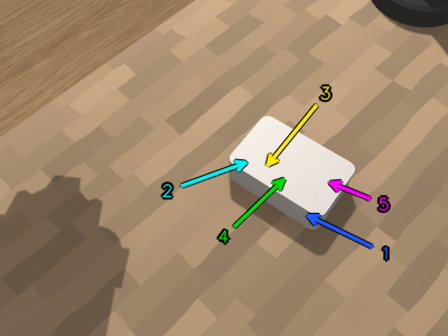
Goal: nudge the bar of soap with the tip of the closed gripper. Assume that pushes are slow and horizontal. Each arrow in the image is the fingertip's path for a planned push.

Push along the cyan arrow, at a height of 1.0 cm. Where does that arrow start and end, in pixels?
From (182, 185) to (245, 162)

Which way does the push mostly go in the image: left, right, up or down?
right

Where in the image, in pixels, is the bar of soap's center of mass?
(289, 171)

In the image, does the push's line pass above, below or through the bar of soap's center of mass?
Above it

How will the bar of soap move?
It slides, and turns clockwise by about 20° (seen from above).
